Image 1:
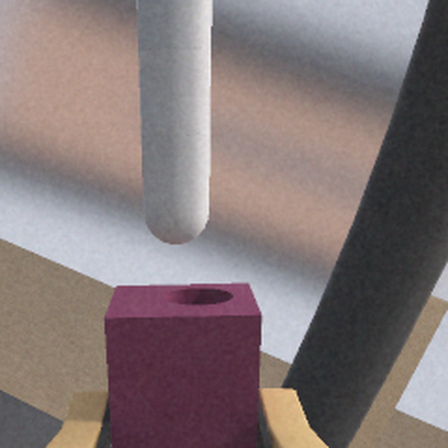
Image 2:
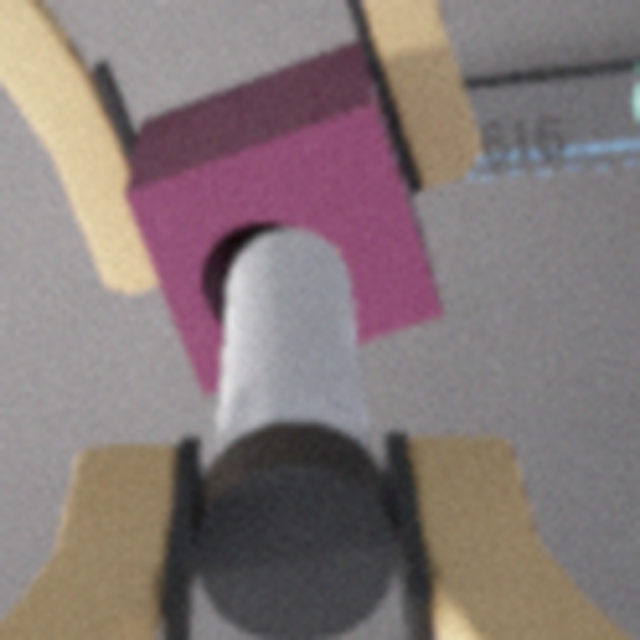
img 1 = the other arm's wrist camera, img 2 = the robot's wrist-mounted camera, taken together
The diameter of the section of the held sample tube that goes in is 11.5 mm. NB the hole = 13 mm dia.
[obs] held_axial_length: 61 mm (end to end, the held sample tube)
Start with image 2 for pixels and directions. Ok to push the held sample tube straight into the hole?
No. Shift the held sample tube 3 mm left and 5 mm away from the camera. Then guide it straight in.
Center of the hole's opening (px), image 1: (198, 296)
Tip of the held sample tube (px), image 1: (176, 243)
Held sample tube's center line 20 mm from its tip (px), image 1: (175, 119)
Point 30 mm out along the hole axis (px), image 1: (198, 121)
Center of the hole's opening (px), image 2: (262, 281)
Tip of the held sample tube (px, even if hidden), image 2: (289, 271)
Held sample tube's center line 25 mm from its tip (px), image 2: (291, 365)
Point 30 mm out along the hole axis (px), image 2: (261, 390)
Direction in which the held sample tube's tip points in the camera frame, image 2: [0.05, -0.46, 0.89]
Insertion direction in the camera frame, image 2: [0.05, -0.45, 0.89]
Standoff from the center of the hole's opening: 10 mm
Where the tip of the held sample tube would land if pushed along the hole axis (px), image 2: (288, 239)
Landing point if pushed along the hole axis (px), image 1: (177, 301)
